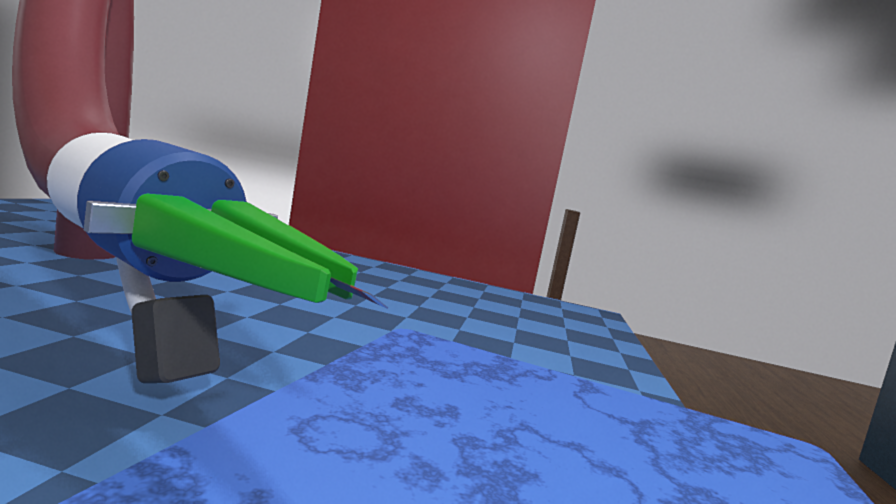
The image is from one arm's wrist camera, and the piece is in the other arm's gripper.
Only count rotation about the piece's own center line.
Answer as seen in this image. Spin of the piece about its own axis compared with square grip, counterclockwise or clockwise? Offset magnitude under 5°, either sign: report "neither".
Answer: Clockwise
